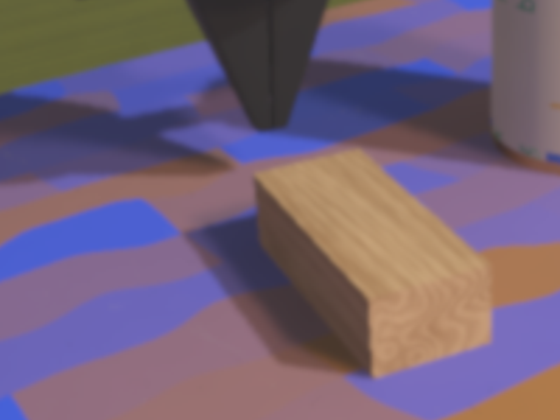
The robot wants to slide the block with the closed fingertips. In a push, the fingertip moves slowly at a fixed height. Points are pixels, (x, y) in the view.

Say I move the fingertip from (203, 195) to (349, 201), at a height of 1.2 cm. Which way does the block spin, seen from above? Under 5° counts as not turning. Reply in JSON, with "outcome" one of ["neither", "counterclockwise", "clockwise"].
{"outcome": "clockwise"}
